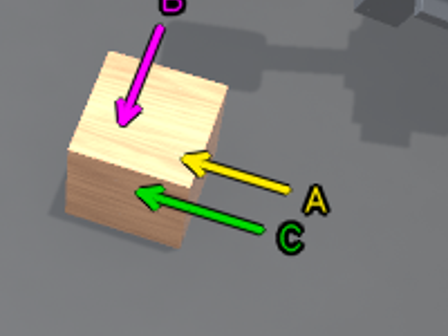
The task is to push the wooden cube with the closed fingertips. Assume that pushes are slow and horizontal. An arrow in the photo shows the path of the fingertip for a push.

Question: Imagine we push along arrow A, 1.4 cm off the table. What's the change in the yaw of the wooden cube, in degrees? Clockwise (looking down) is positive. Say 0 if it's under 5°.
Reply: -15
